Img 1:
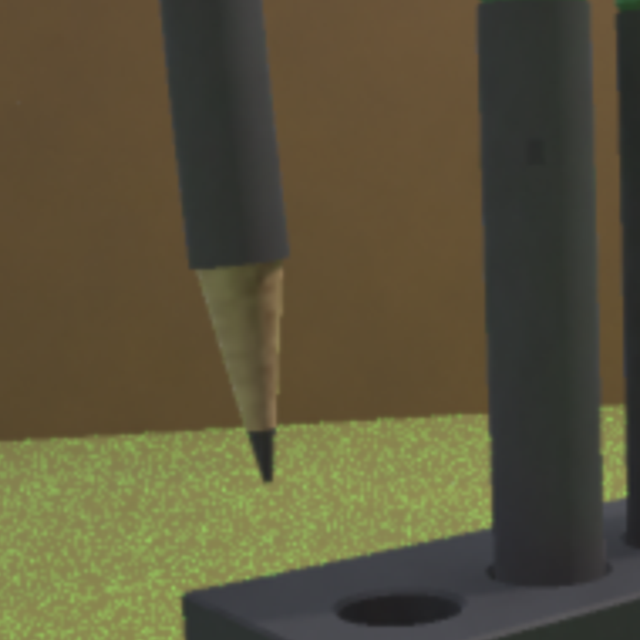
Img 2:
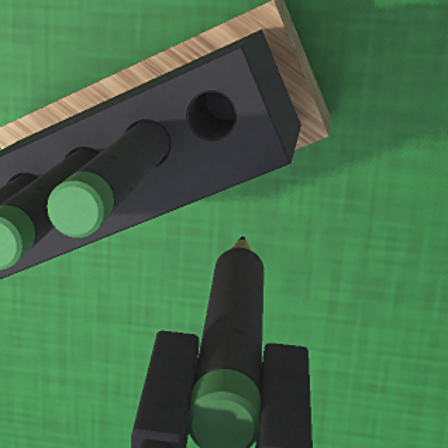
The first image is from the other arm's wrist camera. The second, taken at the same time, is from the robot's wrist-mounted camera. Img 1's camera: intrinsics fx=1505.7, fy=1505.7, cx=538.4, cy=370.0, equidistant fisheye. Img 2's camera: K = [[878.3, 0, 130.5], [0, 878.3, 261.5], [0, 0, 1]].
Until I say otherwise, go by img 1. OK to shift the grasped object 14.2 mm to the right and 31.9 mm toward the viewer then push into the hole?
Not yet. Swing the grasped object's back end 4.4° to the right, pivoting on its leading end. Then make that move, and slide it straight in.

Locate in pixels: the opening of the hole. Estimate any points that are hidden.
(399, 606)

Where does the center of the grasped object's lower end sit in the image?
(268, 482)

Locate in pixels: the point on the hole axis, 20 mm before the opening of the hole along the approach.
(390, 420)

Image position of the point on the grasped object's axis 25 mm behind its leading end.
(242, 283)

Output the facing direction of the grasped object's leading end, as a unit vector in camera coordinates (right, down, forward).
[0.10, 0.98, 0.15]

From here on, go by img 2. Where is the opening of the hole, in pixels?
(211, 116)

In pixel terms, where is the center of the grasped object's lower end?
(242, 238)

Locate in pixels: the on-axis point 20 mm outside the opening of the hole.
(200, 128)

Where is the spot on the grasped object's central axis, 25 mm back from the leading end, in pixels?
(239, 267)

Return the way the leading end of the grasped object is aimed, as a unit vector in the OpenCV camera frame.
[0.15, -0.33, 0.93]

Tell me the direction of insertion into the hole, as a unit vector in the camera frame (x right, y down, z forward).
[0.22, -0.32, 0.92]

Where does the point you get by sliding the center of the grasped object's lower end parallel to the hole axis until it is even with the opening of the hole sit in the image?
(245, 230)

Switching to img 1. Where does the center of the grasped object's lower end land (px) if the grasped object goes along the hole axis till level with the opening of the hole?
(271, 540)

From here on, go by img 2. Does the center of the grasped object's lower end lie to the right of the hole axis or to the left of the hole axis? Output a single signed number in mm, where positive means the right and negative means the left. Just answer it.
11.0

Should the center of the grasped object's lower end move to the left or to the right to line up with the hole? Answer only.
left
